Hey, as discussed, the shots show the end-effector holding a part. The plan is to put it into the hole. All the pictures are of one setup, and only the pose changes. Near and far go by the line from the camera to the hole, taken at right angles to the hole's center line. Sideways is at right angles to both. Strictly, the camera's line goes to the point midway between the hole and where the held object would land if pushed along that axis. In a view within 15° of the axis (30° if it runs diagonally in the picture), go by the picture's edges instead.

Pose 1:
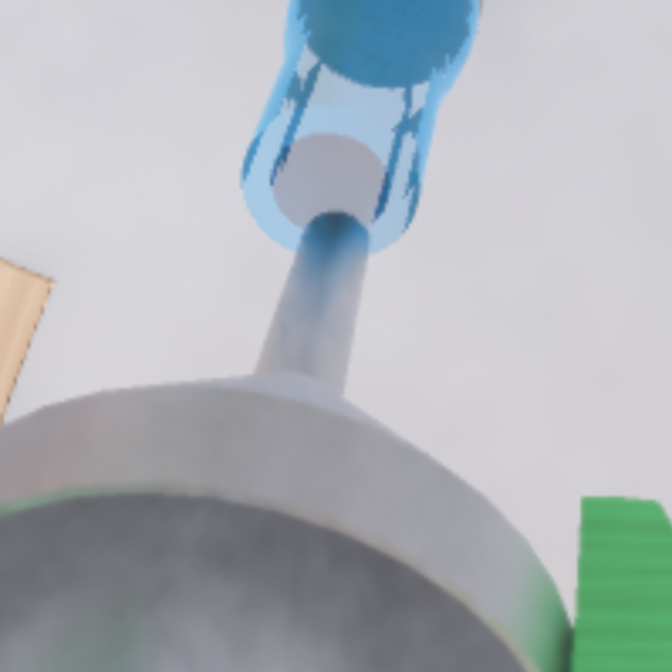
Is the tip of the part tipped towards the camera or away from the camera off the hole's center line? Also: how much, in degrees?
0°

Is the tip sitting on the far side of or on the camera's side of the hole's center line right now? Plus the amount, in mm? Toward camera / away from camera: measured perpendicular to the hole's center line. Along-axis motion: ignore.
far side, 5.2 mm

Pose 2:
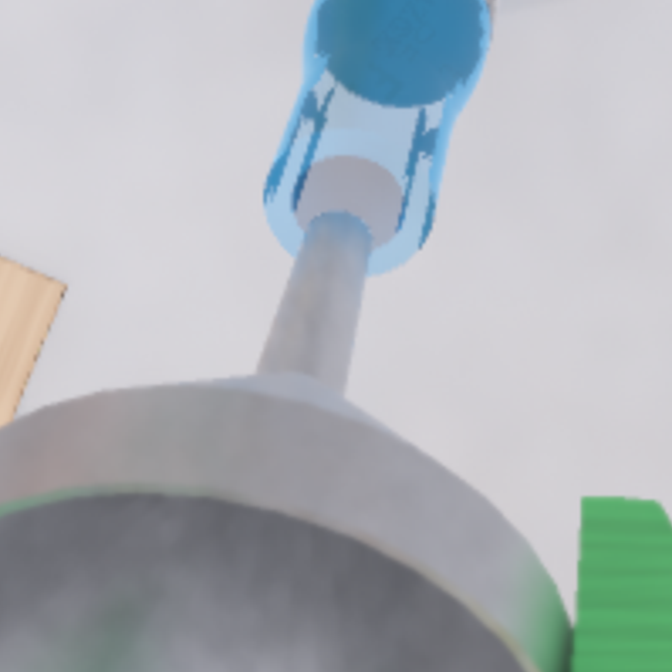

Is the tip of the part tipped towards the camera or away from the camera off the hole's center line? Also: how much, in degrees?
0°

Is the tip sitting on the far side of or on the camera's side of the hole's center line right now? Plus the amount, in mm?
0.0 mm

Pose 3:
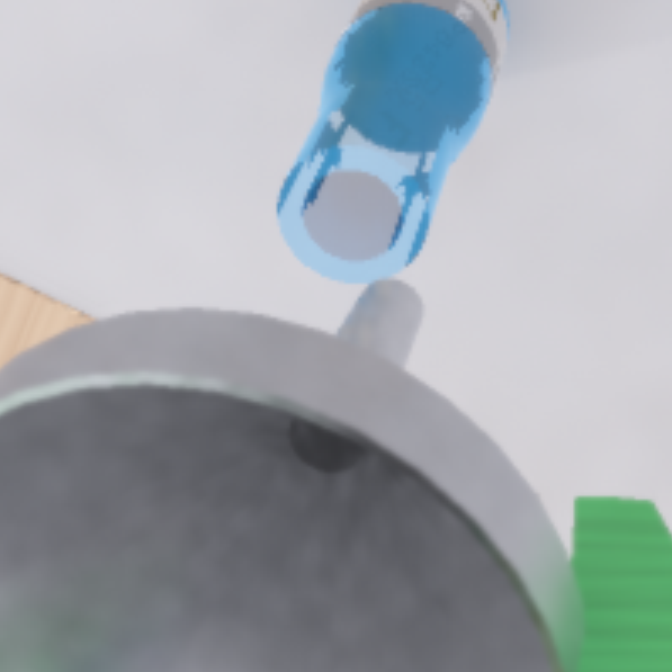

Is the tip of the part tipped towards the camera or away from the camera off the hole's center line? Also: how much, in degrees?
away, 4°

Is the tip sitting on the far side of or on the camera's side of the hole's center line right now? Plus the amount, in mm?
camera's side, 5.6 mm

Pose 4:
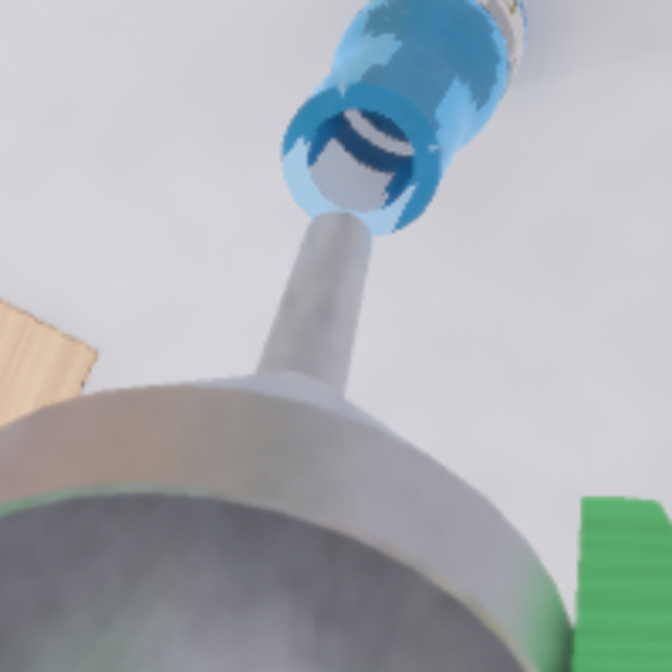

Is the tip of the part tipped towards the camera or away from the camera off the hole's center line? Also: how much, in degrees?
towards, 9°

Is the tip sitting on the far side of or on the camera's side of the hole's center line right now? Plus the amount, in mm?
far side, 1.3 mm

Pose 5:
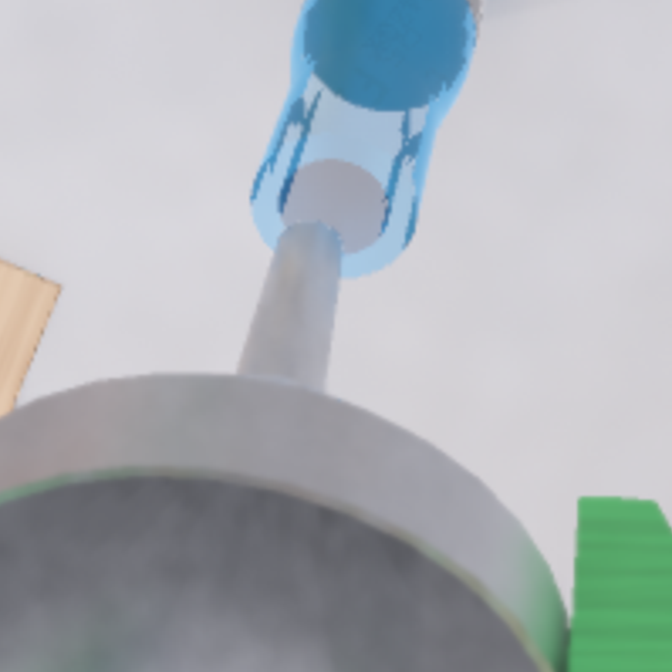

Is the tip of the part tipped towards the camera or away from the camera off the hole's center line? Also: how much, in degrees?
away, 2°

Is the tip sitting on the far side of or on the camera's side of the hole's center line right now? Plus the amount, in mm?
camera's side, 0.9 mm

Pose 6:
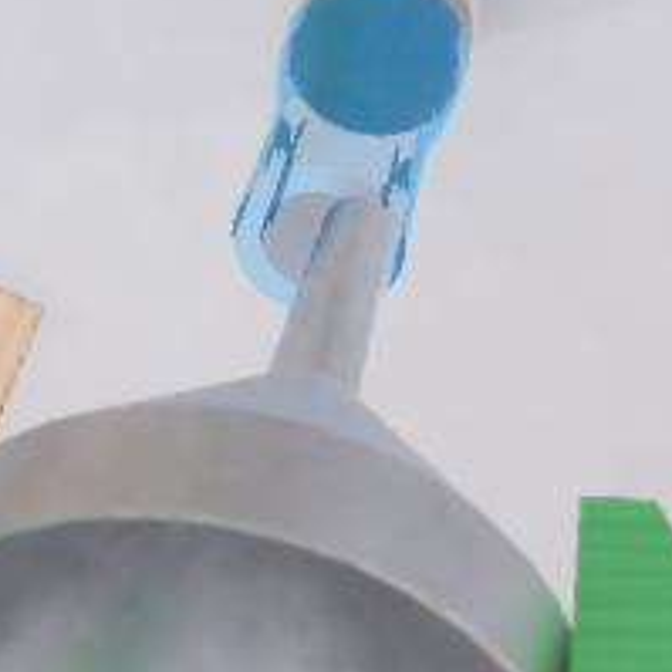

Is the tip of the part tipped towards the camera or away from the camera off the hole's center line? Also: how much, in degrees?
towards, 3°

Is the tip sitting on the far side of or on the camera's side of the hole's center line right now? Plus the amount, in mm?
camera's side, 4.9 mm

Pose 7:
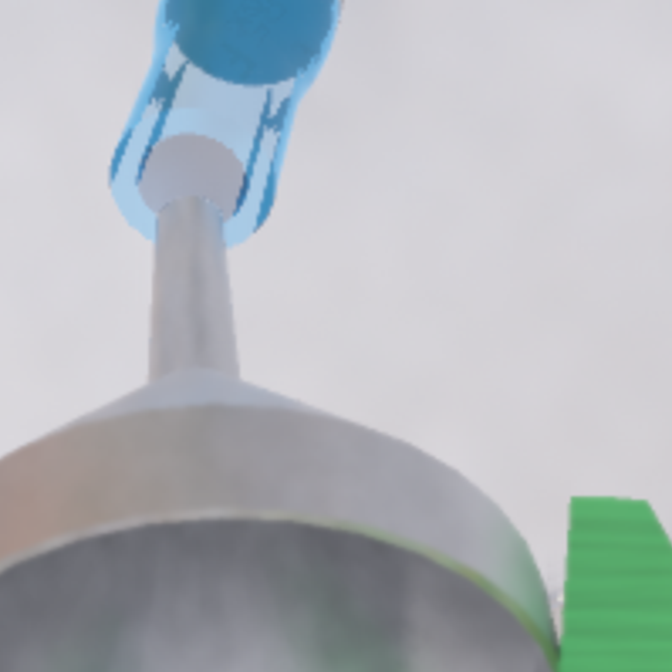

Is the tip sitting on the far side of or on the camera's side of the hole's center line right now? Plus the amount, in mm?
camera's side, 2.2 mm

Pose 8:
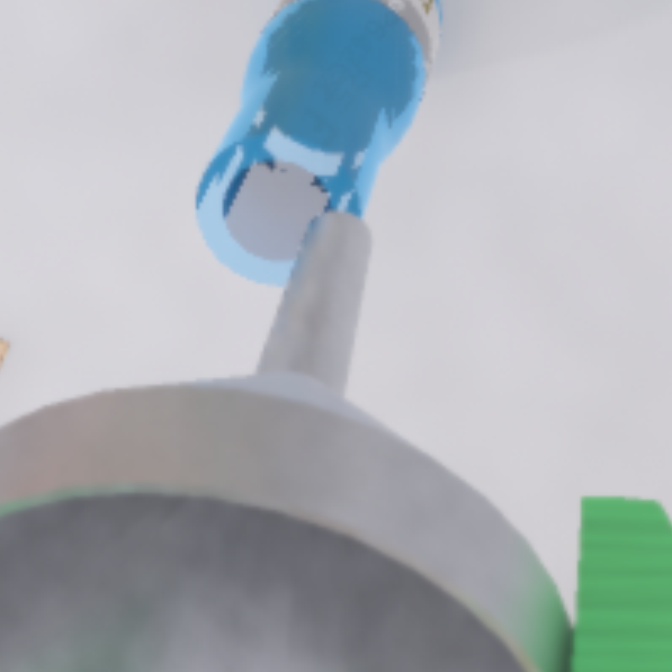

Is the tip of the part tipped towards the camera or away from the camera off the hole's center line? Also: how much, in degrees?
towards, 6°

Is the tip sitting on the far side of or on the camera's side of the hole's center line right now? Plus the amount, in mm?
camera's side, 4.9 mm
